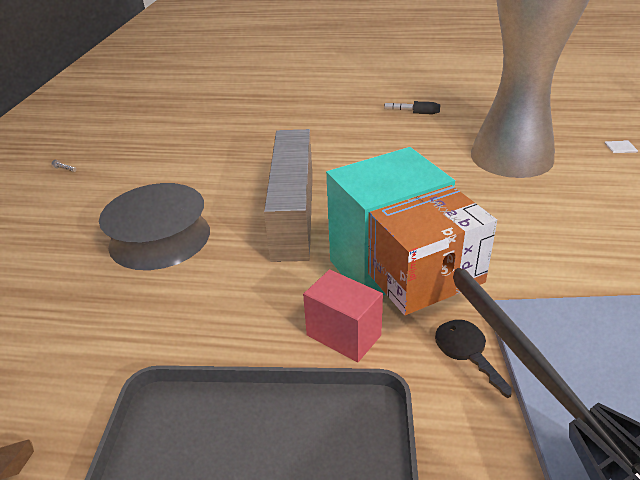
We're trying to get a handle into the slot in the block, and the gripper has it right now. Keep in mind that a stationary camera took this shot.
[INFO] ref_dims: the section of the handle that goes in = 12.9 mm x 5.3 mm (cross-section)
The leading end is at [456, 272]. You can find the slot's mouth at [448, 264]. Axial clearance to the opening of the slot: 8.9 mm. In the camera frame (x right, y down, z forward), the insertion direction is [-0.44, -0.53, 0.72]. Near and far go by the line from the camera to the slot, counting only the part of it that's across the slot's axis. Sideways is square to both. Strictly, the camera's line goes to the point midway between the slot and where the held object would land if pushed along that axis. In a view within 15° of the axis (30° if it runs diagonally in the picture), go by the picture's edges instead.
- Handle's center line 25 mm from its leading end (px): [486, 306]
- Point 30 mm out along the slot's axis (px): [484, 298]
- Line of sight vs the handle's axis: 63°
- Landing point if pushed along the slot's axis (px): [446, 263]
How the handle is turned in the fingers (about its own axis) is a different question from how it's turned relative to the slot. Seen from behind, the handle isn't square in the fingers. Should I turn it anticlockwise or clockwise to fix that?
anticlockwise
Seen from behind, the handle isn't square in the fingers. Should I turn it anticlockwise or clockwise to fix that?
anticlockwise
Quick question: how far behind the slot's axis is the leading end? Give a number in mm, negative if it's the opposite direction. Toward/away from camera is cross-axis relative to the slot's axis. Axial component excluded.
-2
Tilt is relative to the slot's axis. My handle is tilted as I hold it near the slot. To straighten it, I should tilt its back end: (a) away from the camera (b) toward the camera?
b
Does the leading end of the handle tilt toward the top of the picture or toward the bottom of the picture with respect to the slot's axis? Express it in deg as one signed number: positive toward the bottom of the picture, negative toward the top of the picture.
-5
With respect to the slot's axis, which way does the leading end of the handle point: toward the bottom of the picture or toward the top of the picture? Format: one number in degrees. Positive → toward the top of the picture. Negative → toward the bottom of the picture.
5
